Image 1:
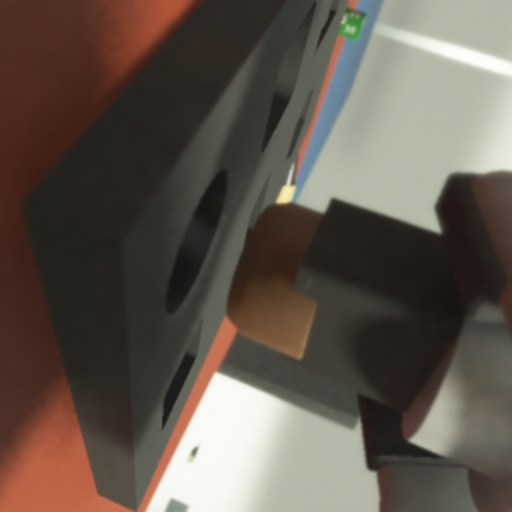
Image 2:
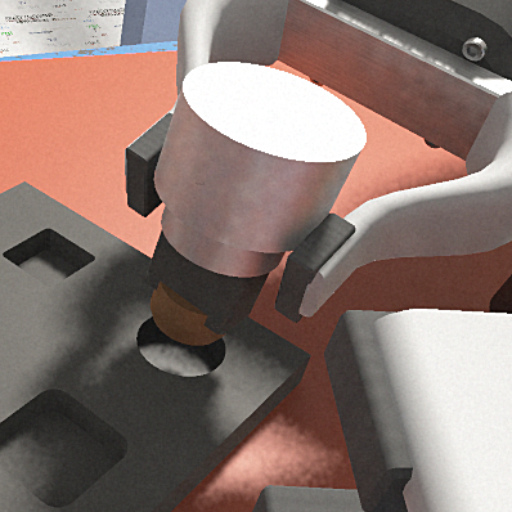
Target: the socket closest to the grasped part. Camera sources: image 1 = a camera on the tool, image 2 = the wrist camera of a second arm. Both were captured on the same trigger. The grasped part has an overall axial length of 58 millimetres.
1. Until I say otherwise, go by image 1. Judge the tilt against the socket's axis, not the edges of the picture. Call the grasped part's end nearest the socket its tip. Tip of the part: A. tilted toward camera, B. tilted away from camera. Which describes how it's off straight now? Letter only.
B
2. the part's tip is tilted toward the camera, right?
no
